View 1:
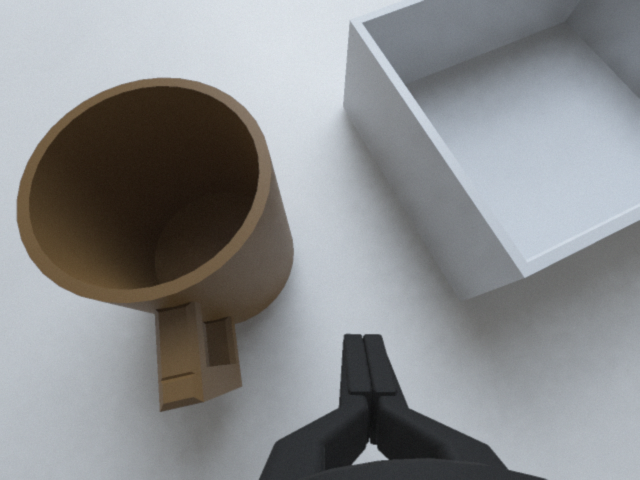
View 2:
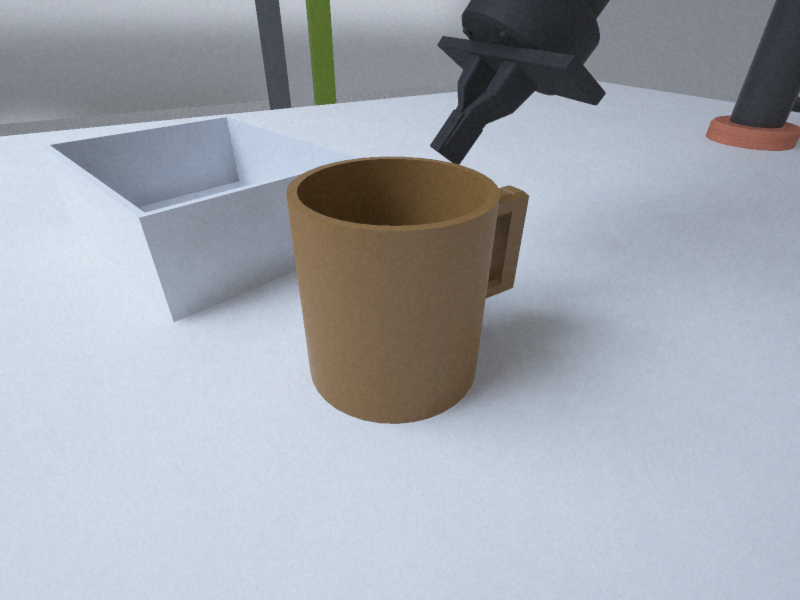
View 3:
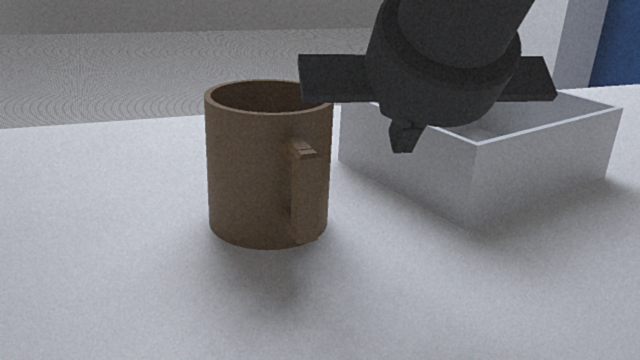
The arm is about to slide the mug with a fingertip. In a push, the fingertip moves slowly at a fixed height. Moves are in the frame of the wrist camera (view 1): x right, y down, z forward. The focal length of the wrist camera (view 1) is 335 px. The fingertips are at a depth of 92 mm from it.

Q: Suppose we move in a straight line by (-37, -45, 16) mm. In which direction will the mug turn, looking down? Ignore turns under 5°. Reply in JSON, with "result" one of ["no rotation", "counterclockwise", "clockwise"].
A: {"result": "counterclockwise"}

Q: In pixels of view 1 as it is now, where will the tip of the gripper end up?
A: (240, 200)

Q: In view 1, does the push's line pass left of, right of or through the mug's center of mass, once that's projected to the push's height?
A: Right of it

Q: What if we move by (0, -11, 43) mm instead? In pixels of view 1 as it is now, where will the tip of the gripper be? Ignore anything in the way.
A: (348, 292)

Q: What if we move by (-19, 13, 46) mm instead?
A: (300, 348)
